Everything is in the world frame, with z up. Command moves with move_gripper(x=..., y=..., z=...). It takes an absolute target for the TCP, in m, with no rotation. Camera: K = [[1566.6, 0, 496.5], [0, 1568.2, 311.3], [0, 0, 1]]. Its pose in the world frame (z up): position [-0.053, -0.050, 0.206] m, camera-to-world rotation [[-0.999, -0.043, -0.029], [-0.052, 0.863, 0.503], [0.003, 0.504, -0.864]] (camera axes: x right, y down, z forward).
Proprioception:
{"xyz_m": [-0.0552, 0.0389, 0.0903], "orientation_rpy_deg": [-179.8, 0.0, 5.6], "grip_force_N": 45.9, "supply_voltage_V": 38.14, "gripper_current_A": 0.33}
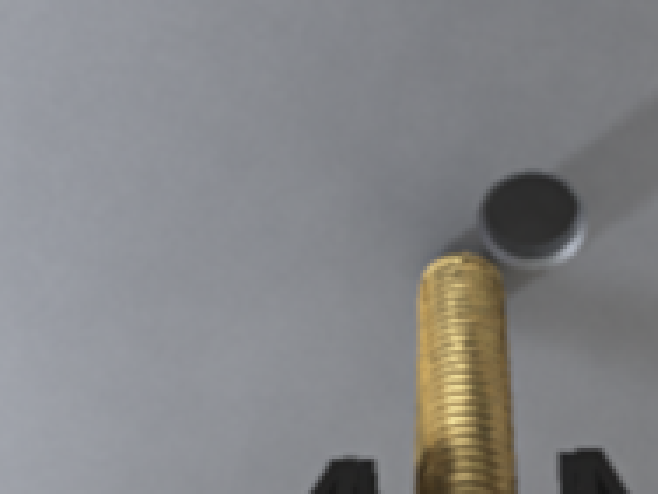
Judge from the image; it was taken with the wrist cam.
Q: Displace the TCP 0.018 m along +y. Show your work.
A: Now at [-0.0552, 0.0389, 0.0903]
Move by [0.0000, 0.0180, 0.0000]
x: -0.0552 + 0.0000 = -0.0552
y: 0.0389 + 0.0180 = 0.0569
z: 0.0903 + 0.0000 = 0.0903
Final answer: move_gripper(x=-0.0552, y=0.0569, z=0.0903)

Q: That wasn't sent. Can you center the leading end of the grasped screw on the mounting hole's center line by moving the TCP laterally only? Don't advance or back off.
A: move_gripper(x=-0.0629, y=0.0304, z=0.0903)
